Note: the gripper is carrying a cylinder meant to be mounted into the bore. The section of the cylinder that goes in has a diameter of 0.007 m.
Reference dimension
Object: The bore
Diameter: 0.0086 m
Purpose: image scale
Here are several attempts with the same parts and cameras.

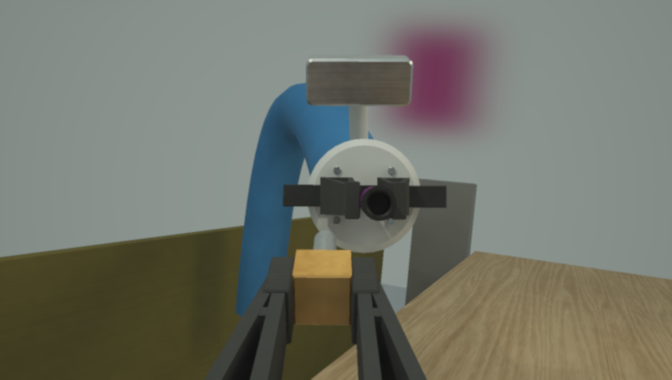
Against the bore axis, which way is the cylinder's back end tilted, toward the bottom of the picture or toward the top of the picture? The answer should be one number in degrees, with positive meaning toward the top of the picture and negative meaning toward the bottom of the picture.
-21
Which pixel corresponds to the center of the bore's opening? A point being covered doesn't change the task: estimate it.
(379, 203)
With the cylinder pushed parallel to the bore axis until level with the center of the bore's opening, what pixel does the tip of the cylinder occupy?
(328, 231)
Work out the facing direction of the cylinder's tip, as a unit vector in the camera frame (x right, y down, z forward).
[0.01, -0.36, 0.93]

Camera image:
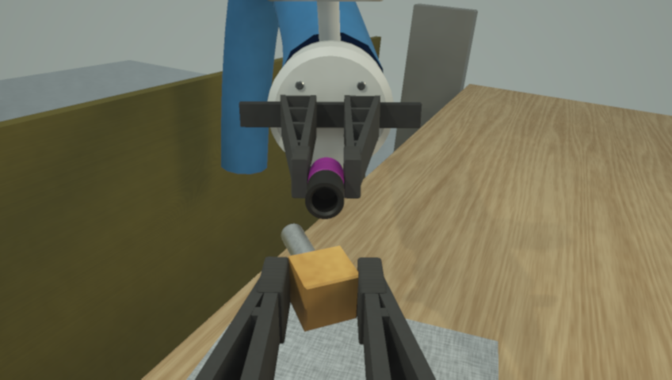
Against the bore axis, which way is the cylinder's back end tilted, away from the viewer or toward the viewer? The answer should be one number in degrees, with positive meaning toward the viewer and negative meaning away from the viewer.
-6
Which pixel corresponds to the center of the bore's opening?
(324, 201)
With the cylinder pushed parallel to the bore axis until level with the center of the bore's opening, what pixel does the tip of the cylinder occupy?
(294, 215)
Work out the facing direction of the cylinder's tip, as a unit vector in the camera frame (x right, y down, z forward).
[-0.37, -0.46, 0.81]

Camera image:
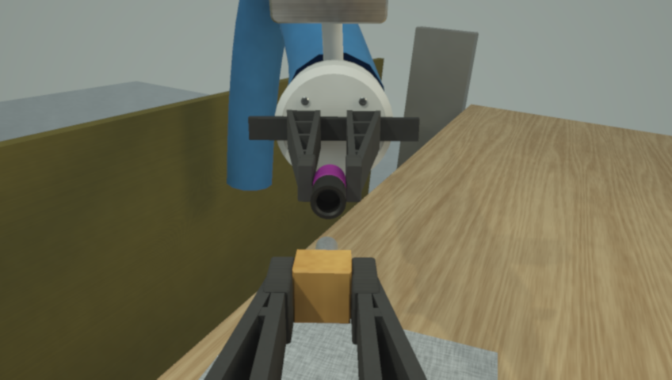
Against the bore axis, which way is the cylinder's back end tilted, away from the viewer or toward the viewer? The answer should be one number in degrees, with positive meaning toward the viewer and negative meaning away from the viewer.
3
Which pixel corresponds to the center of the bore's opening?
(328, 202)
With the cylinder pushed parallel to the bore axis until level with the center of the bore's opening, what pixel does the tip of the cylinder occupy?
(328, 216)
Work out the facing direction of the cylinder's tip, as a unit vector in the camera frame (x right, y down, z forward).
[0.02, -0.27, 0.96]

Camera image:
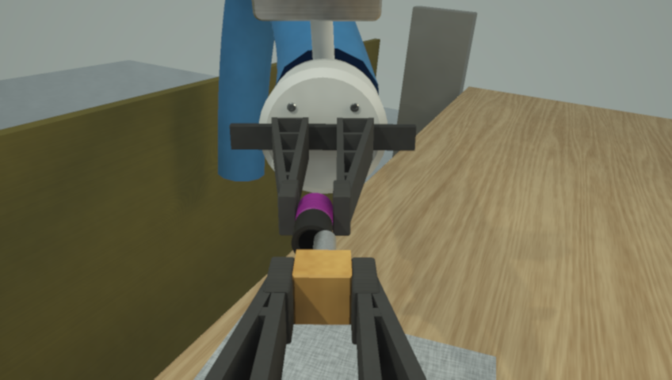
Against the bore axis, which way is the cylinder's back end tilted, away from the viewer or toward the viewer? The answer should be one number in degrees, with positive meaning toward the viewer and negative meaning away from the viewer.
0
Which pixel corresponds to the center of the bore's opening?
(311, 243)
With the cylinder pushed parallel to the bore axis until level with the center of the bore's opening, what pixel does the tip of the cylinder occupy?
(325, 239)
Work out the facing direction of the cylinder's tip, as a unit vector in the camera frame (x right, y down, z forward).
[0.01, -0.36, 0.93]

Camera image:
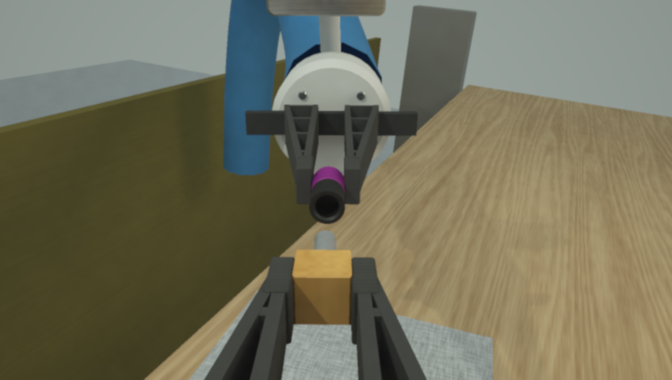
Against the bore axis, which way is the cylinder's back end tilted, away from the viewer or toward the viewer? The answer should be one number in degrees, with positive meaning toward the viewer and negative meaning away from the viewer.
0
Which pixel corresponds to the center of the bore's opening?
(327, 207)
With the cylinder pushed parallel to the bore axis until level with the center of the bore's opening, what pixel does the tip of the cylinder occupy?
(327, 207)
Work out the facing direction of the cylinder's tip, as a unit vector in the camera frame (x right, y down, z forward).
[0.01, -0.36, 0.93]

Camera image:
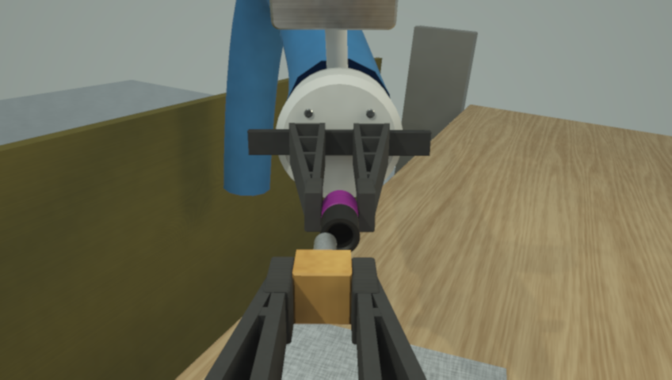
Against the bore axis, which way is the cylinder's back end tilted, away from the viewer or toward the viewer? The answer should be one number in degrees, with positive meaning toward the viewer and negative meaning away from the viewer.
0
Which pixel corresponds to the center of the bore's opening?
(340, 237)
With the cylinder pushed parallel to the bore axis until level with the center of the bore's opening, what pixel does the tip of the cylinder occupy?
(325, 237)
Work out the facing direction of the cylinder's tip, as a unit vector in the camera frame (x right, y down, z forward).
[0.01, -0.32, 0.95]
